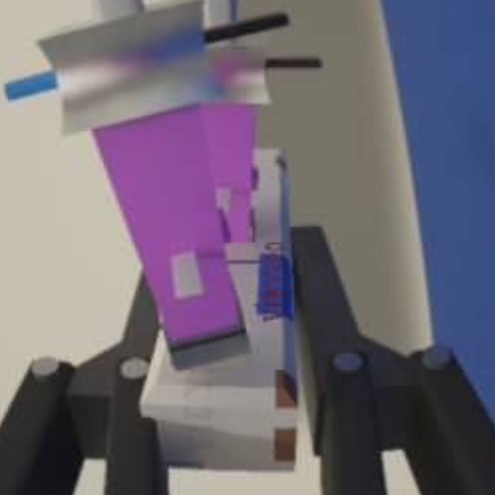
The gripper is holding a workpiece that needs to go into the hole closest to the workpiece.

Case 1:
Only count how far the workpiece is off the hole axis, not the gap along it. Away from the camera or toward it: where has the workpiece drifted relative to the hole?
Toward it
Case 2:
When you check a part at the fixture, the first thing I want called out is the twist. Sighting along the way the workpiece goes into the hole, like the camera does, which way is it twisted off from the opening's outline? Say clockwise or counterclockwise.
counterclockwise
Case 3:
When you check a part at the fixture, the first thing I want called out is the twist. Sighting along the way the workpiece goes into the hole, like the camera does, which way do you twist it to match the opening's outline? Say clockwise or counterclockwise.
clockwise
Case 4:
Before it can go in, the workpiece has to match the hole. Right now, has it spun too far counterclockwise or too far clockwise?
counterclockwise
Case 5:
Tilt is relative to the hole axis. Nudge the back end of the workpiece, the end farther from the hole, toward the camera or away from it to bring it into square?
Toward the camera
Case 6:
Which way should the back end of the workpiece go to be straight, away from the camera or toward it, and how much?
Toward the camera, 2 degrees.
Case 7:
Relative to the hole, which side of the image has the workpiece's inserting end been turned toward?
Right
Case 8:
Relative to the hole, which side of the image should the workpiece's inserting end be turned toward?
Left
